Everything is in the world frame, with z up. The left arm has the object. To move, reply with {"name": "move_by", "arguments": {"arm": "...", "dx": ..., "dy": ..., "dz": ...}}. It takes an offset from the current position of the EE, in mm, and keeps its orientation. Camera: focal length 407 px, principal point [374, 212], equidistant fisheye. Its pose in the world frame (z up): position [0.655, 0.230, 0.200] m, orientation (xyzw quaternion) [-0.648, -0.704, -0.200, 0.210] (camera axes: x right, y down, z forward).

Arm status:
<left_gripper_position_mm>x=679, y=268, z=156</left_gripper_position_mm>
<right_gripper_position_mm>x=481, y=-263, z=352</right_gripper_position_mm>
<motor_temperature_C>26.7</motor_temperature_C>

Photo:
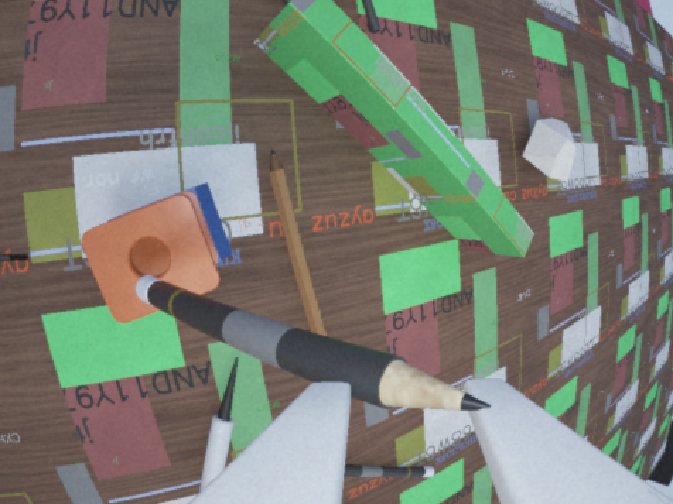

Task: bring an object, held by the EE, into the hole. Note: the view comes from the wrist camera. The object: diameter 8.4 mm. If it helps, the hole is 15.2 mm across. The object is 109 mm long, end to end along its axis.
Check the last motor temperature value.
26.7 C

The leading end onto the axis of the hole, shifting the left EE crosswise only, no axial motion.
{"name": "move_by", "arguments": {"arm": "left", "dx": -6, "dy": -2, "dz": 0}}
